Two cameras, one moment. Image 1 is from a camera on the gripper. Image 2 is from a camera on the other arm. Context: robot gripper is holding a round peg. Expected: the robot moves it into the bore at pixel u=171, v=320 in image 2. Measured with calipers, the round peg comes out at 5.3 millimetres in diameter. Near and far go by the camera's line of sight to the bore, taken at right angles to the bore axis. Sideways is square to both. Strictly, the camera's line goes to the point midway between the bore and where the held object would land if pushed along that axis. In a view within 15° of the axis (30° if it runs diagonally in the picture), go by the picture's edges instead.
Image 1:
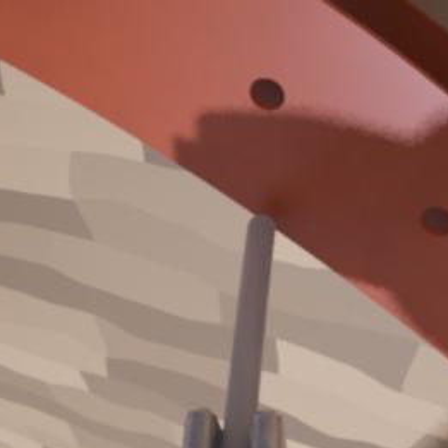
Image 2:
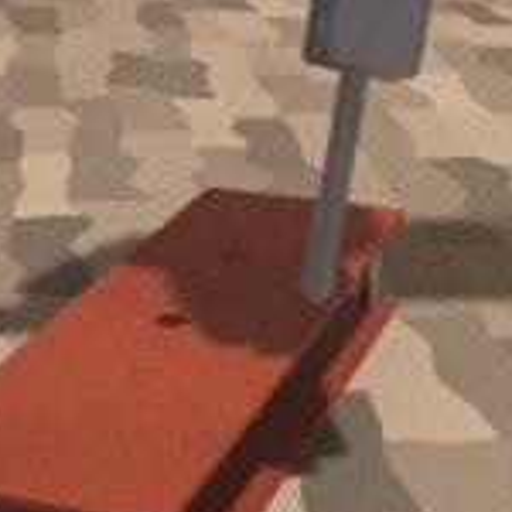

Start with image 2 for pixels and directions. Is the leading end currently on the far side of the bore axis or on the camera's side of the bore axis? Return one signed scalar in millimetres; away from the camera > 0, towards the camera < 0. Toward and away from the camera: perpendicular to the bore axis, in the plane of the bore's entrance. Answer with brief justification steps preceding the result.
Image 2: leading end at (313, 303), bore at (171, 320)
Image 1: leading end at (262, 217), bore at (267, 94)
Let g be the gap along the axis, d the offset away from image 2's camera, and s the offset to the right in image 2
s ≈ 24.9 mm
In image 2 it looks 3.0 mm out along the axis: 0.93 g + 0.38 d - 0.02 s = 3.0
In image 1 it looks 15.2 mm across the axis (right is positive): 0.9 d + 0.43 s = 15.2
Solving: g = 1.7 mm, d = 5.0 mm
Answer: 5.0
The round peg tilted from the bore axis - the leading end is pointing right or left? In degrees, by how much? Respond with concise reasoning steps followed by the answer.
Leading end at (313, 303)
30 mm back along its center line: (343, 135)
If it were straight, that would be at (318, 139)
The difference has a component of 28.6 px right
At about 5.74 px/mm, that's 28.6 / 5.74 = 5.0 mm
Its tail end leans asin(5.0 / 30) = 10° that way, so its leading end points left
Answer: Left, 10°
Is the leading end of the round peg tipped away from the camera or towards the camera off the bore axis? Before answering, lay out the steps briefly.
If it were straight, the round peg would be seen about 69° from end-on
It's seen about 88° from end-on
Its tail end leans 88 - 69 = 19° away from the camera, so its leading end points towards the camera
Answer: Towards
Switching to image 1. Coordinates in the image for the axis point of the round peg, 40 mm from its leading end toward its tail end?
(240, 416)
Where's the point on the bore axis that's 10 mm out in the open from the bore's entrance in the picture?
(240, 121)
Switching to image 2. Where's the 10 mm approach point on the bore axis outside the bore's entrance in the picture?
(171, 266)
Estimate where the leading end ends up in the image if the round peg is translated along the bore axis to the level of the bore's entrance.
(313, 312)
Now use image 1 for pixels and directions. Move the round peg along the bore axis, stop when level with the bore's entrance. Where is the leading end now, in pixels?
(266, 212)
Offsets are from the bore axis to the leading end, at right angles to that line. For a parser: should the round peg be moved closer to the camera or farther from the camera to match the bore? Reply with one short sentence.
It should be moved closer to the camera.
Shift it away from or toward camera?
Toward
